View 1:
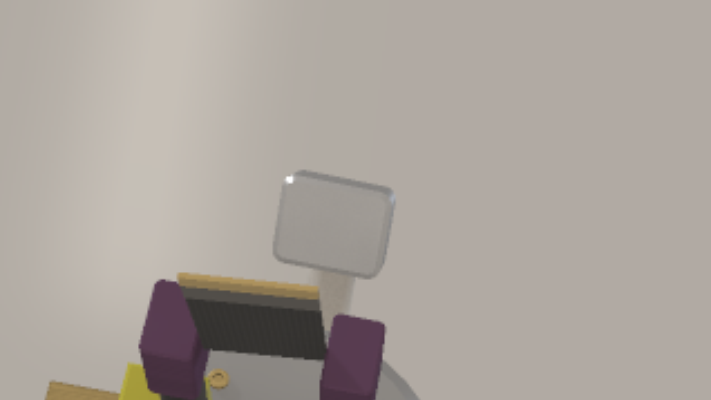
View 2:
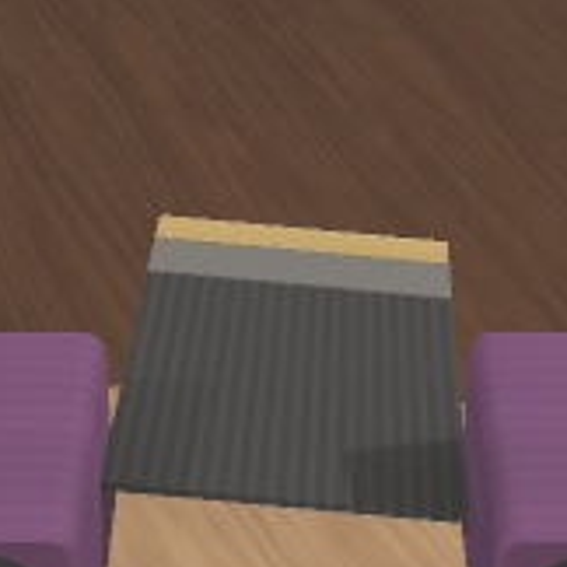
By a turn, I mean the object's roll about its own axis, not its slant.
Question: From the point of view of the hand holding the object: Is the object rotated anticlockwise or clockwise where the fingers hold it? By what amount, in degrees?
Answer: clockwise, 5 deg

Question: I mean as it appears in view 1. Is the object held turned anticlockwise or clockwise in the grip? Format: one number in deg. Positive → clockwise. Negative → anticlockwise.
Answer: -5

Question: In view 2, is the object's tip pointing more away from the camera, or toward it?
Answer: away

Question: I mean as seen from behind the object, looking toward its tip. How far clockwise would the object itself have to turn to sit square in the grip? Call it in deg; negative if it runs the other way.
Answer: -5

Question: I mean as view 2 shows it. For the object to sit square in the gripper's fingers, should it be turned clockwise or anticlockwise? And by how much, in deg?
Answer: anticlockwise, 5 deg
